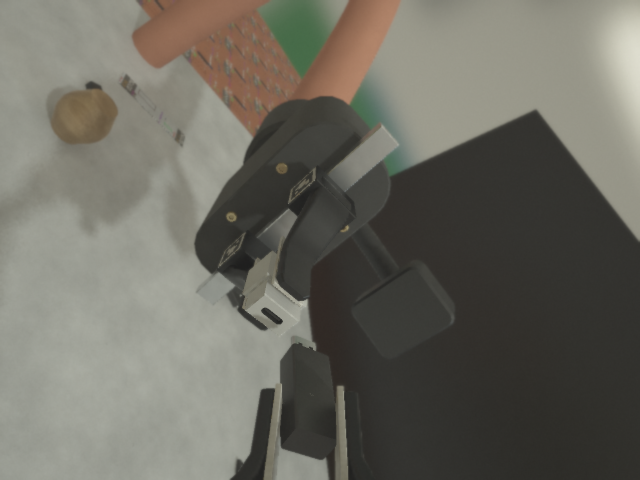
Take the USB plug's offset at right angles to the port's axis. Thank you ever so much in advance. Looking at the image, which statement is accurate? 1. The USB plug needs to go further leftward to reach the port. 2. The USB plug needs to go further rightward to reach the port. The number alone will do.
1
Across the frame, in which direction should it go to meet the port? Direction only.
left
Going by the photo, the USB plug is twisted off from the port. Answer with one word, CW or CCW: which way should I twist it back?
CW
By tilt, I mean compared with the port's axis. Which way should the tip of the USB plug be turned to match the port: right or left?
Right
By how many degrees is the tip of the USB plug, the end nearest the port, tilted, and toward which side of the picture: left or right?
5° to the left
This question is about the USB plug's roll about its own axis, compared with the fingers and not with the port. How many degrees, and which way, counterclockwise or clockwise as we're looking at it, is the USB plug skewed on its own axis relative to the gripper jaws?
29 degrees clockwise
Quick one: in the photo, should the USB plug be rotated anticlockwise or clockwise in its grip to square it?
It should be rotated anticlockwise in its grip.
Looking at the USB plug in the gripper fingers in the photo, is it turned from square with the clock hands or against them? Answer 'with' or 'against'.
with
